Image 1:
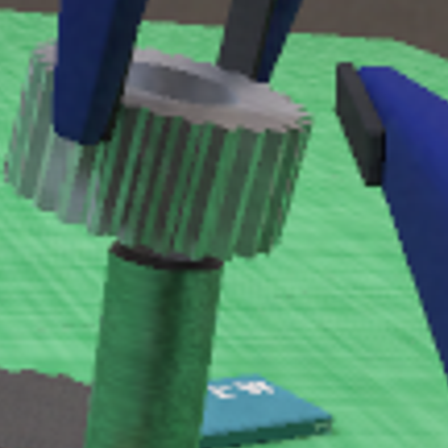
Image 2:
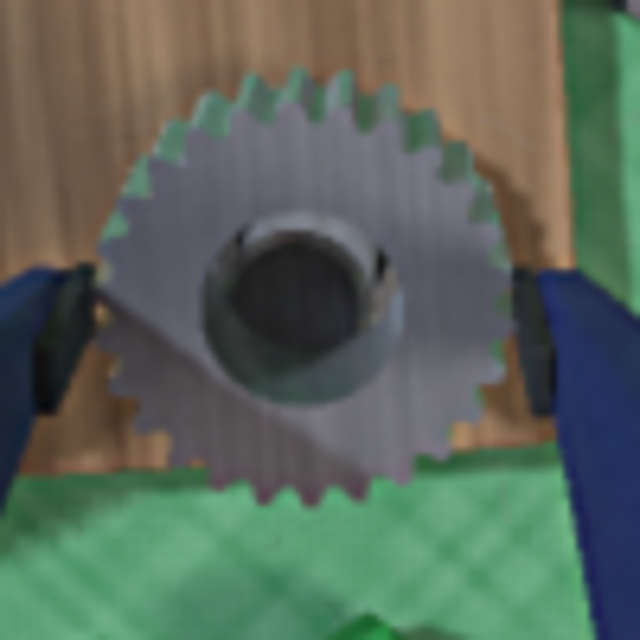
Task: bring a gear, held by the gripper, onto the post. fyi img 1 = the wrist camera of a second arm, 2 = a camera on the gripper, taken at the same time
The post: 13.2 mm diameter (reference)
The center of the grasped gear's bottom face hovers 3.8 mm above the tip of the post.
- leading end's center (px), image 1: [141, 203]
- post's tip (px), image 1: [167, 246]
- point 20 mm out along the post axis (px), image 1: [190, 72]
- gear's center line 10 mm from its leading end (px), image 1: [162, 121]
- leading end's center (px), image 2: [308, 260]
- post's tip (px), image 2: [295, 308]
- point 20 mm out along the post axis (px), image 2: [283, 349]
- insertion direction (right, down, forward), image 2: [0.04, -0.14, 0.99]
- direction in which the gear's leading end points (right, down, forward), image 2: [0.04, -0.27, 0.96]
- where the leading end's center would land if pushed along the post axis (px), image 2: [310, 253]
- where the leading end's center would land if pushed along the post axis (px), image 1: [137, 235]
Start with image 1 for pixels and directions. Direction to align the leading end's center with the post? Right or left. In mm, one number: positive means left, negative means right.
-3.6
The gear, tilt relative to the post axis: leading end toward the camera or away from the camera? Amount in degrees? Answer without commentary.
3.3° away
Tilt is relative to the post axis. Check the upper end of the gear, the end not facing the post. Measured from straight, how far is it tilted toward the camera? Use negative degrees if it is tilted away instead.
3.3°
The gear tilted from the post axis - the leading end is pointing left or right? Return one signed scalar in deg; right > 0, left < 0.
-6.9
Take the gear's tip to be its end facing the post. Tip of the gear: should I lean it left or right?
Right.
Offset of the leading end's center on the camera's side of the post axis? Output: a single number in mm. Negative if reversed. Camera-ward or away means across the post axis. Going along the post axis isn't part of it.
-3.2
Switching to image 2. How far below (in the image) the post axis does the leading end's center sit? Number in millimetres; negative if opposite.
-4.6
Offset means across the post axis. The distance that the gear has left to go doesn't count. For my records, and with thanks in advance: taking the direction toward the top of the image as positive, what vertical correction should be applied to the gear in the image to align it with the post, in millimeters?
-4.6 mm
